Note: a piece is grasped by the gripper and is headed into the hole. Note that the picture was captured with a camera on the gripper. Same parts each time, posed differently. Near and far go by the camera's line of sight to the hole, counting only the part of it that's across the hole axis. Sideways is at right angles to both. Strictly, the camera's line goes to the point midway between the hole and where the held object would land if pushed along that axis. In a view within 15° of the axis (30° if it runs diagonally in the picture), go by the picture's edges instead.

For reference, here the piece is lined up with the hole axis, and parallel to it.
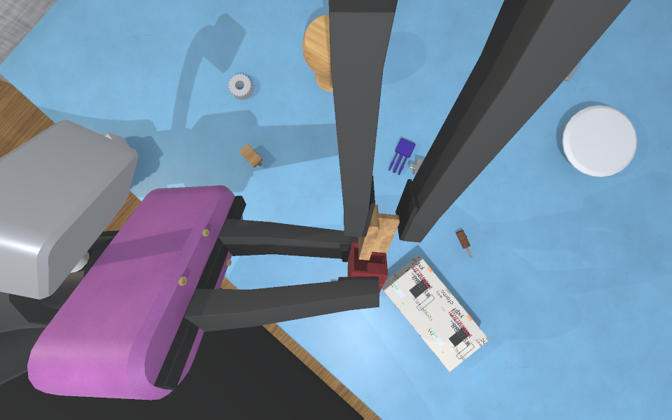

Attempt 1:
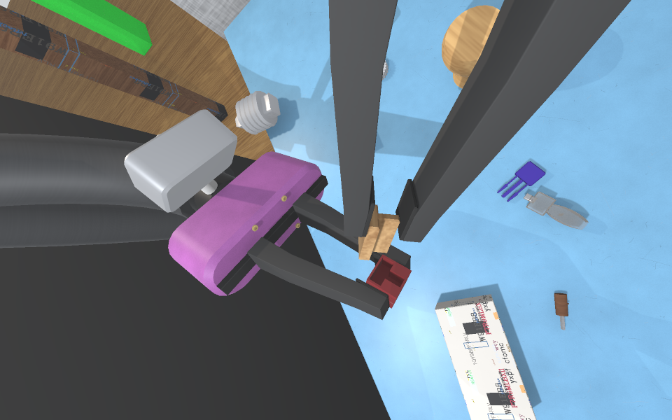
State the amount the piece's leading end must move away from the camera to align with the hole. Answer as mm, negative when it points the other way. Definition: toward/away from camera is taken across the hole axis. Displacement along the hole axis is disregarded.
-2
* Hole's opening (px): (389, 275)

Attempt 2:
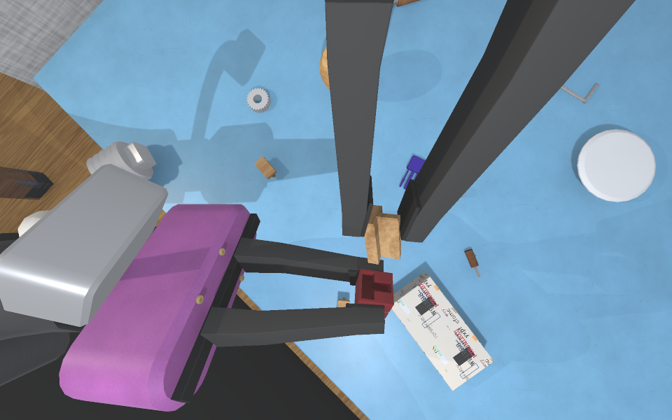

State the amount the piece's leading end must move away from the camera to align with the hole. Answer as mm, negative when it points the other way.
-5
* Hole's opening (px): (376, 285)

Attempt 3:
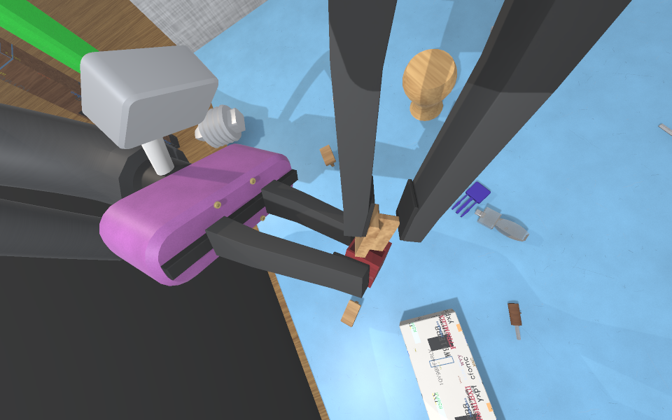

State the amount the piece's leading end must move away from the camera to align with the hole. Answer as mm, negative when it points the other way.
4
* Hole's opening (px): (369, 246)

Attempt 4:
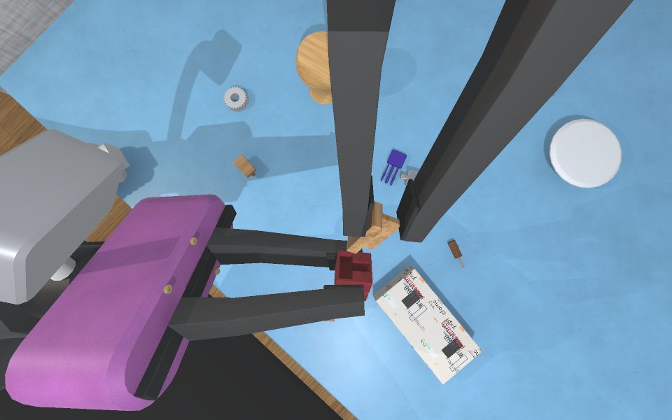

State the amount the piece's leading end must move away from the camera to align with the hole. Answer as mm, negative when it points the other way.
-5
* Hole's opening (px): (354, 265)

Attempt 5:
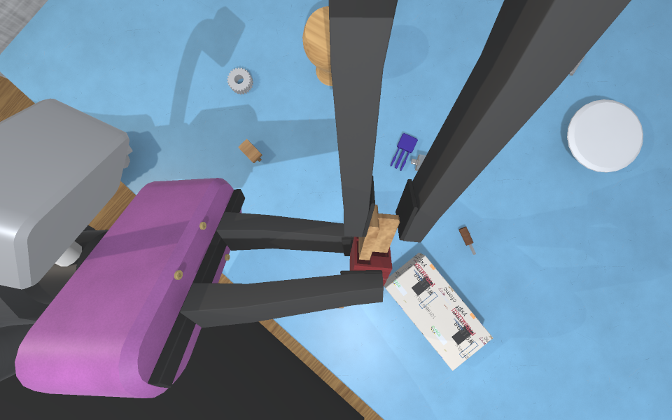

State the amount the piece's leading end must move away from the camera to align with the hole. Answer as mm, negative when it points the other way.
0
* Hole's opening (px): (372, 250)

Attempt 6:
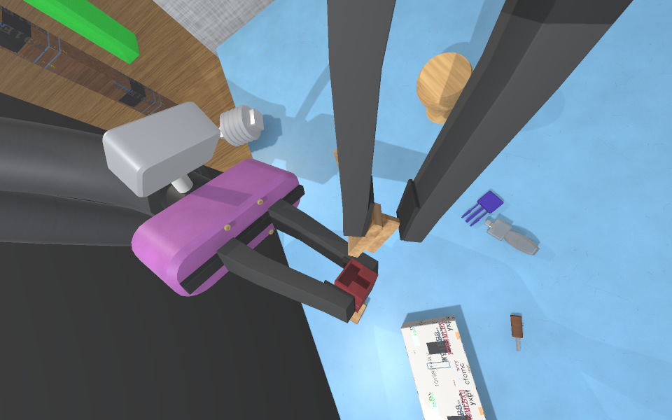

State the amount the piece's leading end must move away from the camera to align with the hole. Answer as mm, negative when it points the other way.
-2
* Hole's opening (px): (356, 277)

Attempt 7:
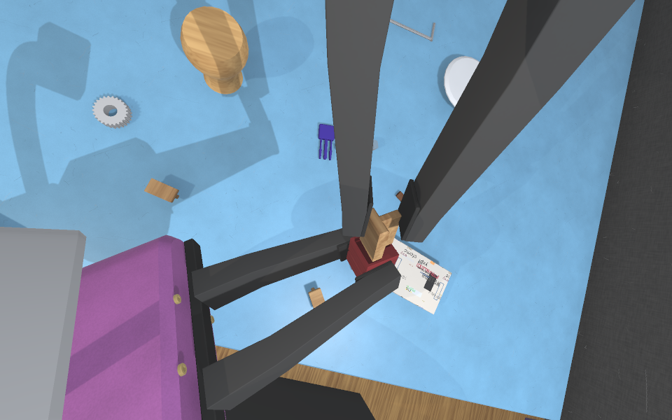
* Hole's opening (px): (374, 246)
